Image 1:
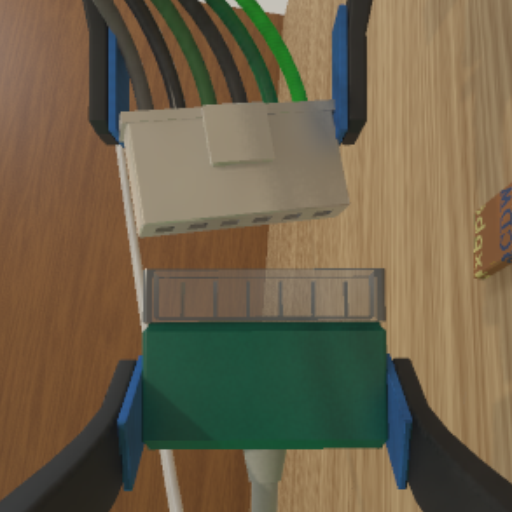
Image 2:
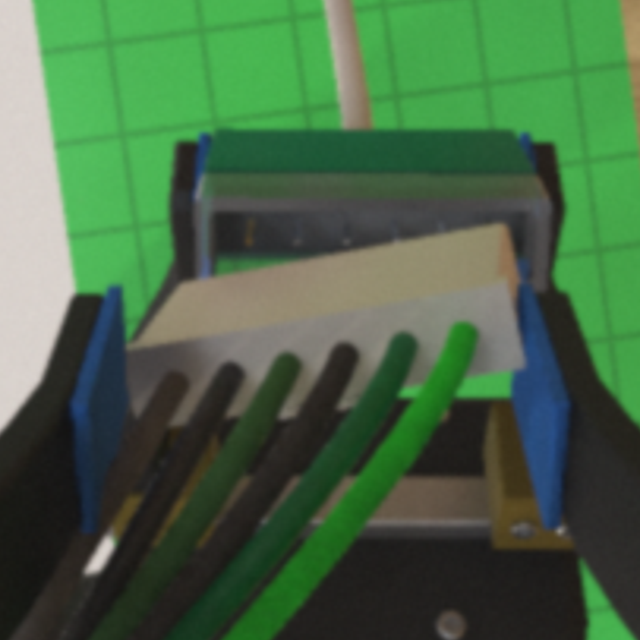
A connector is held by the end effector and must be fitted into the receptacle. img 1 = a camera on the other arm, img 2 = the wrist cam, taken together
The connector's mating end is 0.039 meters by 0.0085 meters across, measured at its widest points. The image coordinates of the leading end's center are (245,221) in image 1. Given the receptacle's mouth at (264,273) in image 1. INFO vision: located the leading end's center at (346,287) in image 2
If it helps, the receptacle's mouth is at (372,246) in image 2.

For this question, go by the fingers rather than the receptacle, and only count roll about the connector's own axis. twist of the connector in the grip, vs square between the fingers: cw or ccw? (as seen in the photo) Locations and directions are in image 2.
ccw

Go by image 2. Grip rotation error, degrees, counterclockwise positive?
+14°

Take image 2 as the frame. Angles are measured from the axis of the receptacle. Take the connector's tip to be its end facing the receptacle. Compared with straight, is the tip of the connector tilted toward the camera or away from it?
The tip is tilted 3° away from the camera.

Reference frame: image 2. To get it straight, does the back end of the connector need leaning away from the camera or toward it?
Away from the camera

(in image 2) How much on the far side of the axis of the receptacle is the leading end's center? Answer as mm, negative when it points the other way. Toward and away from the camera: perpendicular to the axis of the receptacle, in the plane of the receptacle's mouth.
1.1

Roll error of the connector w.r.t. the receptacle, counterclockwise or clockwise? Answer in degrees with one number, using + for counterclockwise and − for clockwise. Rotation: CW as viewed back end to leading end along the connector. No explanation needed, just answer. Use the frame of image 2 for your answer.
15

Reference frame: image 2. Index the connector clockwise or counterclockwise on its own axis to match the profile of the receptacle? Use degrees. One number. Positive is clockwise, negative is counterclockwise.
15

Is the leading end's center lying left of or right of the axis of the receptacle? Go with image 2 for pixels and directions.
Left
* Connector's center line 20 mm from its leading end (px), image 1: (228,119)
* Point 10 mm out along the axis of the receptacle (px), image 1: (263,220)
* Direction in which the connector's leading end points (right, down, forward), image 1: [0.17, 0.97, -0.14]
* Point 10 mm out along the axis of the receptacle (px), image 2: (375,278)
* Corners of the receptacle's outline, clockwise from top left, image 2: (207,210), (537,211), (533,281), (209,280)
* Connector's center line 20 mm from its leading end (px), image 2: (317,356)
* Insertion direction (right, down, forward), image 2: [0.00, -0.30, 0.95]
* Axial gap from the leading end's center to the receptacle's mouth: 9.6 mm
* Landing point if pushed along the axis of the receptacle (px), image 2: (344,256)
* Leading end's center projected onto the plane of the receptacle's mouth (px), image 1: (245,272)
